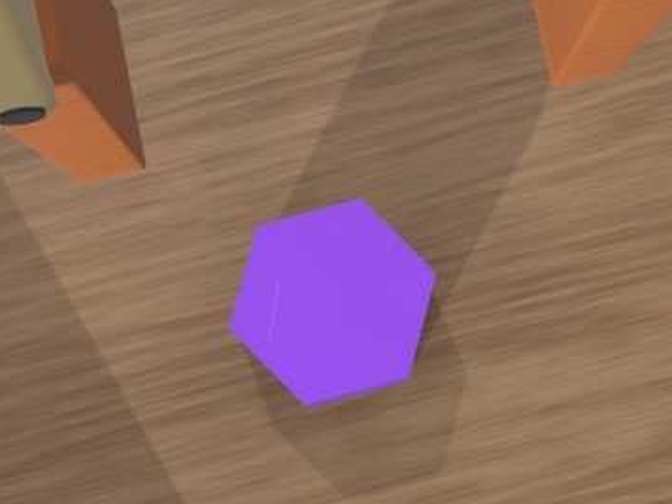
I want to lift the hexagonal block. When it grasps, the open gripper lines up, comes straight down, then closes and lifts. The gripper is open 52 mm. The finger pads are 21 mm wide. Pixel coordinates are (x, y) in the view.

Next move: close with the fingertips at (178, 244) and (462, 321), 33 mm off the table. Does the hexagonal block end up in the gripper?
No
